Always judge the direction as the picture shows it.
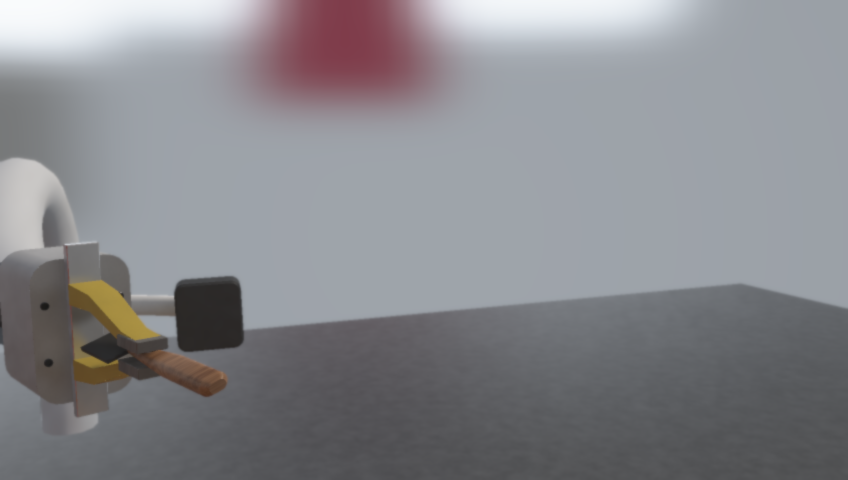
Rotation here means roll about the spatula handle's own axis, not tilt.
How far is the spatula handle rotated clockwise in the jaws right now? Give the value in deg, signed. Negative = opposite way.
-17.8

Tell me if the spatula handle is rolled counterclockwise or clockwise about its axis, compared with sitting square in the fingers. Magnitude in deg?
counterclockwise, 17.8°
